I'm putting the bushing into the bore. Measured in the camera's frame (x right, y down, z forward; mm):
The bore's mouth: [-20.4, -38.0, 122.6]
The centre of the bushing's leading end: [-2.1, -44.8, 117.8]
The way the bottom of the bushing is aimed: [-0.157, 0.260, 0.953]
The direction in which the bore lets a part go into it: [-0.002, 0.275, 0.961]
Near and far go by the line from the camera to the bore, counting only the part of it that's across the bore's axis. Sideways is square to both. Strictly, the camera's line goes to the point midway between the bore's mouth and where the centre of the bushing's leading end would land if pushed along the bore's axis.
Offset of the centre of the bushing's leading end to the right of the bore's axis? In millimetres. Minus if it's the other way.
18.9
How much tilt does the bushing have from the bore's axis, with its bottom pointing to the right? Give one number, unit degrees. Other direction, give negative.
-9
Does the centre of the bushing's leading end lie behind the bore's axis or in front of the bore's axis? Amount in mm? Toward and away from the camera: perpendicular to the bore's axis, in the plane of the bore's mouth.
2.4 mm behind
